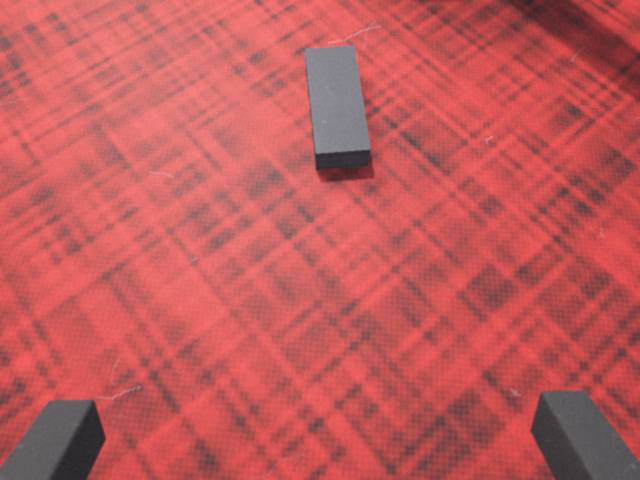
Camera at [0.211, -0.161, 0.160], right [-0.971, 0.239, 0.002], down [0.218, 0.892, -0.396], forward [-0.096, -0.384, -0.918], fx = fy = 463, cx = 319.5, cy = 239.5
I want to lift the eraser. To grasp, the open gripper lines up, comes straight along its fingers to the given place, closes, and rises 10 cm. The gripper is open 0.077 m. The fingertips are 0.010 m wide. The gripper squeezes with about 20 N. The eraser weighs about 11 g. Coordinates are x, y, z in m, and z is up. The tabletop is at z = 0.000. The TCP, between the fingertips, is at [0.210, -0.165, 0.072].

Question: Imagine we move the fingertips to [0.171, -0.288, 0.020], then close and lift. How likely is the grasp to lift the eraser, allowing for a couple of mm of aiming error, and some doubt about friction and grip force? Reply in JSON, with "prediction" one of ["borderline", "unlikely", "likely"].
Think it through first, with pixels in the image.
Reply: Open fingertips: [241, 71] and [437, 69]
Their height above the table: 0.020 m
Way in: clear.
Between the pads: nothing. They close 0.005 m to the side of it.
Answer: {"prediction": "unlikely"}

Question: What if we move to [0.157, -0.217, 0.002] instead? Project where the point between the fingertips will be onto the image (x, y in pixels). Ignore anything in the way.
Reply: [425, 243]
